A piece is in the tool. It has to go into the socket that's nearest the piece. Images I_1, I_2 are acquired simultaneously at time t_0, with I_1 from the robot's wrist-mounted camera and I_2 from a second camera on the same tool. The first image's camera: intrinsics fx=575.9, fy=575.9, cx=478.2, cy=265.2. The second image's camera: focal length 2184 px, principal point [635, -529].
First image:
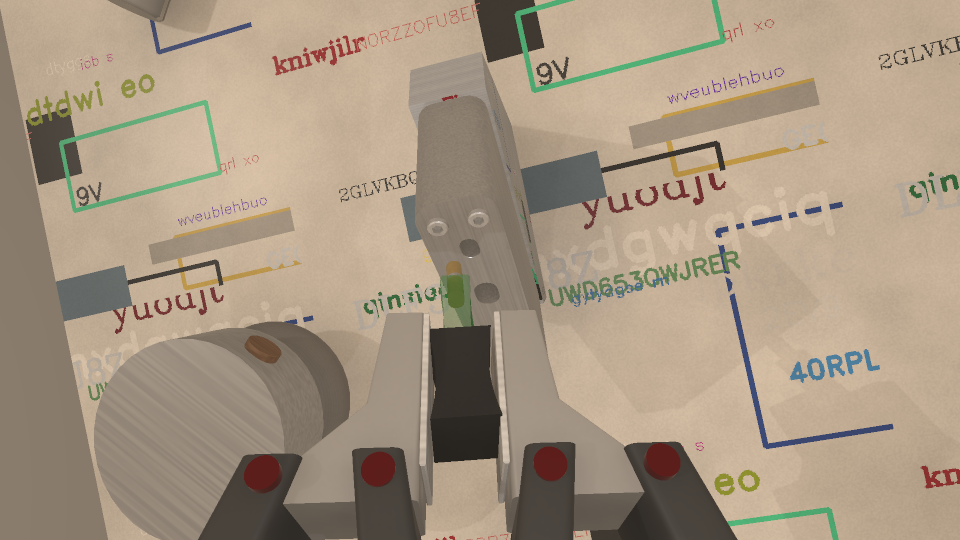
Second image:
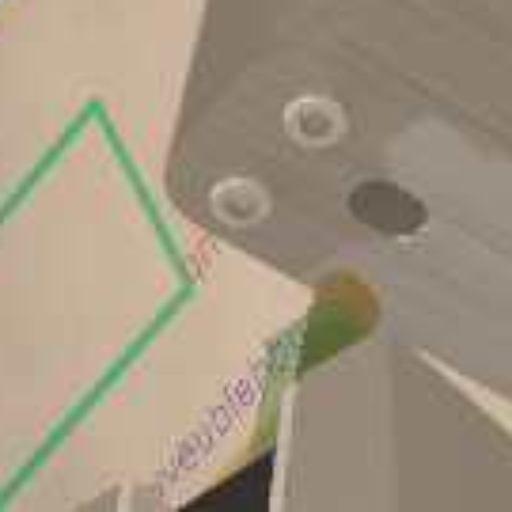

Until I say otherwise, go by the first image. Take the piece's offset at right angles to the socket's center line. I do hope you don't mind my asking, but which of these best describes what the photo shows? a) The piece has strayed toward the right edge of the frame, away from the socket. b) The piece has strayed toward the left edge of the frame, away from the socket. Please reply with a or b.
b
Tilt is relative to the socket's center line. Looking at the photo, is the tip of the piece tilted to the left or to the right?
To the left.
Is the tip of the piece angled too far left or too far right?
Too far left
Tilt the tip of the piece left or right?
Right
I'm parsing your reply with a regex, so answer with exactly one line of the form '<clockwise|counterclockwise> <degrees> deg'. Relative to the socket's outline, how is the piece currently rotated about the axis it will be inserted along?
clockwise 14.6 deg
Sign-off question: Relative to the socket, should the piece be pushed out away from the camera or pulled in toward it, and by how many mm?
In toward the camera, 1 mm
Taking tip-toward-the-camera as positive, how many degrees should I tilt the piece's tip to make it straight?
6.0 degrees
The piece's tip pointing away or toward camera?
away
